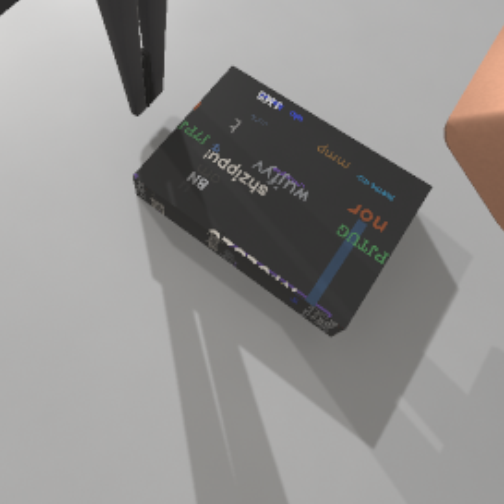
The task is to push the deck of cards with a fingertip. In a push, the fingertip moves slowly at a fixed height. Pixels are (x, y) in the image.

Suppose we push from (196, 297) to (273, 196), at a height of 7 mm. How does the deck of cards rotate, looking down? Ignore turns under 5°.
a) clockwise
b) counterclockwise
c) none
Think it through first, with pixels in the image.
In the image, it goes mostly up.
The center of mass is at (277, 191).
The push's line passes through the center of mass.
Pushing up, through the center of mass, slides it with almost no turn.
Answer: c
